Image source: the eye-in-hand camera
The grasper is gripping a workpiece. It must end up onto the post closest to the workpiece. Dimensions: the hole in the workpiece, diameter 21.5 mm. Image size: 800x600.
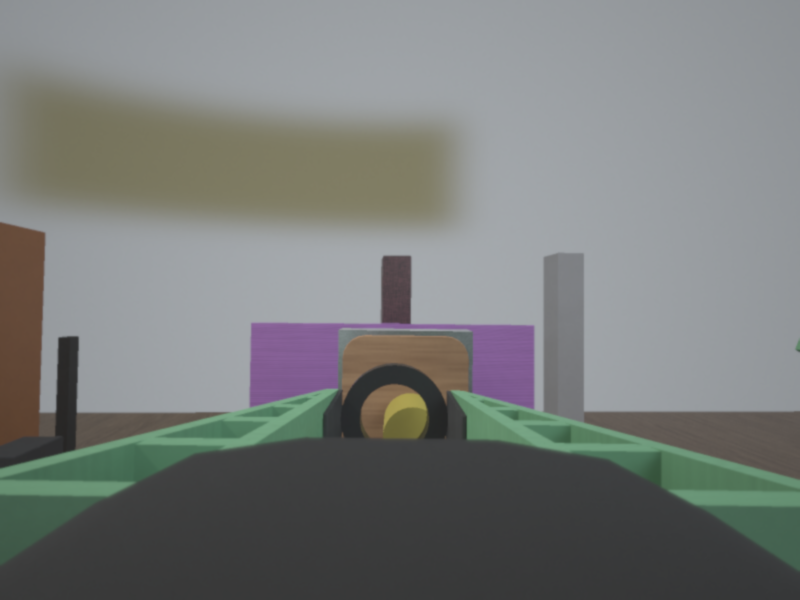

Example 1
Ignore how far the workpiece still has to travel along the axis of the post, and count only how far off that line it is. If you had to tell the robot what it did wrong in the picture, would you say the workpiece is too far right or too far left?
I'd say it's too far left.
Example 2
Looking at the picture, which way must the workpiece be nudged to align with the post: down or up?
Down
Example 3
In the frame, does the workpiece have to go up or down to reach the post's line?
It has to go down in the frame.
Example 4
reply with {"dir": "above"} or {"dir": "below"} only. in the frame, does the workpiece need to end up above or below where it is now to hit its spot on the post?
{"dir": "below"}
